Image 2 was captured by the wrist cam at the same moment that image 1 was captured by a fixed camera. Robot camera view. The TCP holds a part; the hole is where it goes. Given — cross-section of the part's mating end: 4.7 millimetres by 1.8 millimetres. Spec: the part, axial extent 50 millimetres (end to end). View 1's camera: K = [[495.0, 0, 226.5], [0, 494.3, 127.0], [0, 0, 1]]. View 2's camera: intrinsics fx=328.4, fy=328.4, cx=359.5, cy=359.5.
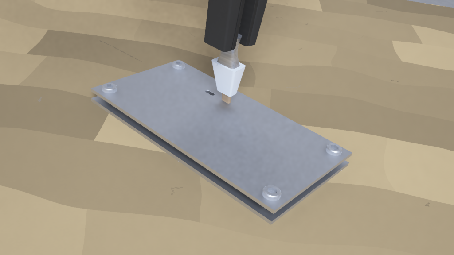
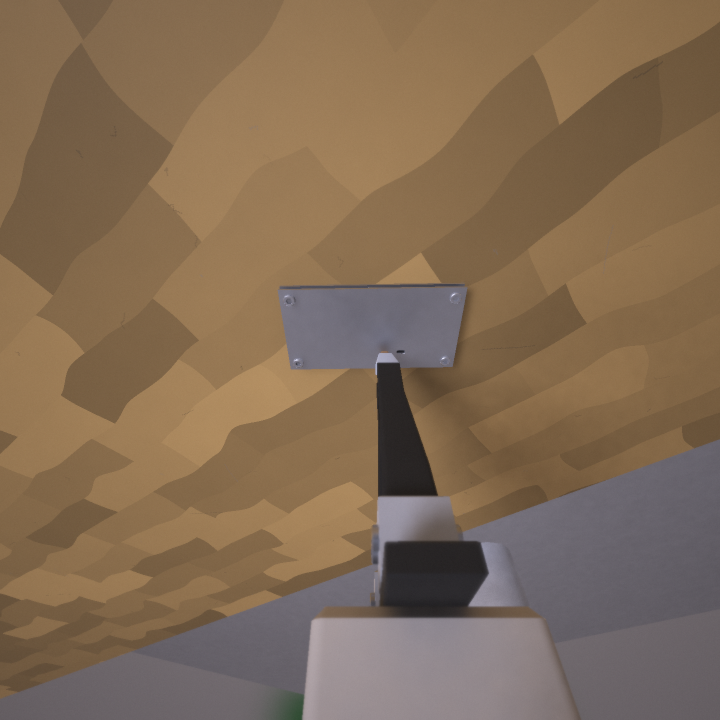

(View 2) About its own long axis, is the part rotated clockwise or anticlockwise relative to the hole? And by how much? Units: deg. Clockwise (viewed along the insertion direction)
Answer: Can't tell exactly from this view: probably between 16 degrees clockwise and 19 degrees anticlockwise. I'd look again from closer, or from another side.
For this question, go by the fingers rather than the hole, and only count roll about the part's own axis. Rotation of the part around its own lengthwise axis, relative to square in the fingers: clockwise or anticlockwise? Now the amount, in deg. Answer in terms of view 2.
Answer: Unclear from this view: somewhere between 25 degrees clockwise and 10 degrees anticlockwise. A closer look or another angle would help.
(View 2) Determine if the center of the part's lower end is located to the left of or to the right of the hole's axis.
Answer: Left
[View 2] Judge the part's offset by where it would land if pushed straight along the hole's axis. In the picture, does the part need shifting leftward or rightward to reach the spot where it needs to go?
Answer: It needs shifting rightward.
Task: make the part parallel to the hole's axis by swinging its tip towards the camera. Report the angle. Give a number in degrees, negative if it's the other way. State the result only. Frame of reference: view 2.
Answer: 5
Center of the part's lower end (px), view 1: (226, 101)
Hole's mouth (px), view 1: (210, 92)
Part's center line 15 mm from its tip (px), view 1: (228, 71)
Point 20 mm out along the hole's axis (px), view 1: (215, 51)
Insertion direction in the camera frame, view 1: [-0.13, 0.83, 0.53]
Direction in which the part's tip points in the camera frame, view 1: [-0.05, 0.81, 0.59]
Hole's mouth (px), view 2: (400, 351)
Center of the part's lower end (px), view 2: (384, 352)
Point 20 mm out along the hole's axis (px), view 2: (404, 372)
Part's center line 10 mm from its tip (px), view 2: (386, 360)
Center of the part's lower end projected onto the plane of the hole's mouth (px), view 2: (384, 352)
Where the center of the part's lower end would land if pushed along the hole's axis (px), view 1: (226, 101)
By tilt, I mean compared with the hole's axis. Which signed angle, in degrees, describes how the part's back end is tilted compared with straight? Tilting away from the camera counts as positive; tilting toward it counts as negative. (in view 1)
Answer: -4°
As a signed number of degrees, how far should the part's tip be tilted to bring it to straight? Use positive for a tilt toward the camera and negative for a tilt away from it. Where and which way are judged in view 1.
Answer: +4°
